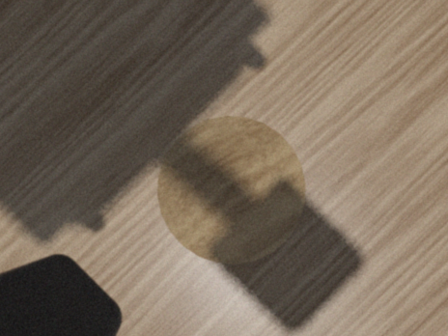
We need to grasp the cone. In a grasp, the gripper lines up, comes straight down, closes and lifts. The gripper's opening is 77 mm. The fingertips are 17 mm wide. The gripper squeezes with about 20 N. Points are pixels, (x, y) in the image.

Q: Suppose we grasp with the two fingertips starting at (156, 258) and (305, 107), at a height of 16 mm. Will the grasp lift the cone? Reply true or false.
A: false
